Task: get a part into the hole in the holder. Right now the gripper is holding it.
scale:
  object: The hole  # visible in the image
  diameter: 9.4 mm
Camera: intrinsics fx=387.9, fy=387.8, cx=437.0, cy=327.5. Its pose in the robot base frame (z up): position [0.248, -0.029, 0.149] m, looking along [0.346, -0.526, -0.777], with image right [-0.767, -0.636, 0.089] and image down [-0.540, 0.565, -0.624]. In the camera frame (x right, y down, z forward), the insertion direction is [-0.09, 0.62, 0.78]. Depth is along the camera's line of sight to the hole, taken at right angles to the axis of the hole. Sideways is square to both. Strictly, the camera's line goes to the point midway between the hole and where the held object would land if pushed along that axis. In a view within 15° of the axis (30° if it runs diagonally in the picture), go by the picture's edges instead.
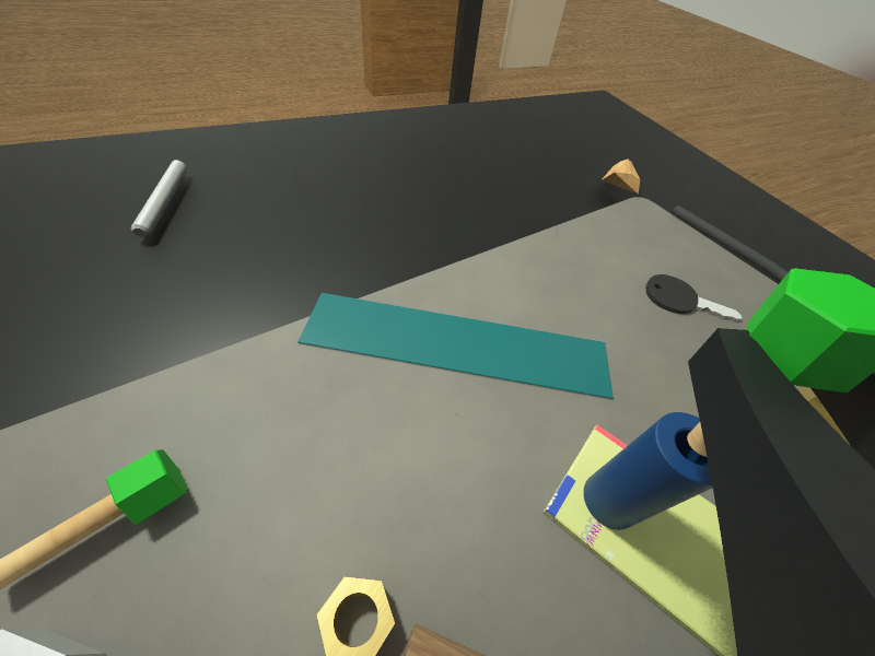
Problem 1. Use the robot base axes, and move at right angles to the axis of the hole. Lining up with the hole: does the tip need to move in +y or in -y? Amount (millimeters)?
-y, 1 mm

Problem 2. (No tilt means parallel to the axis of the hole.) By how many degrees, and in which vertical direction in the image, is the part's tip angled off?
8° down

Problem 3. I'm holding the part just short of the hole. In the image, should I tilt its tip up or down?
Up

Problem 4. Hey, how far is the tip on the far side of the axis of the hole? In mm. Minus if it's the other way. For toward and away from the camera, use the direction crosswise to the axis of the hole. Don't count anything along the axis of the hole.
0

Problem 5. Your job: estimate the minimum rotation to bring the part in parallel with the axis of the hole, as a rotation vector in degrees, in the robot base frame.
[-4, -7, 0]

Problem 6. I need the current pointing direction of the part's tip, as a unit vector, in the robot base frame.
[-0.12, 0.07, -0.99]

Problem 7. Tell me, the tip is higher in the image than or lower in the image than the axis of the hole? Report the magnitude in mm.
lower, 1 mm

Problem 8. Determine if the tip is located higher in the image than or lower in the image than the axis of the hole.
lower

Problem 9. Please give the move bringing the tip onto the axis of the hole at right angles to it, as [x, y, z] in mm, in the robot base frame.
[0.5, -0.6, 0.0]
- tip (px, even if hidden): [701, 445]
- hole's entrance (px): [694, 446]
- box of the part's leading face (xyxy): [689, 435, 713, 455]
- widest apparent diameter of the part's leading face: 28 px
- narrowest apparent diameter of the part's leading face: 16 px
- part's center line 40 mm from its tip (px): [810, 336]
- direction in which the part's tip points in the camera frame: [-0.04, 0.72, 0.69]
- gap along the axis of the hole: 2 mm
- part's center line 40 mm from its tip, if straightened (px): [838, 358]
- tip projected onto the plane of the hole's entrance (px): [695, 448]
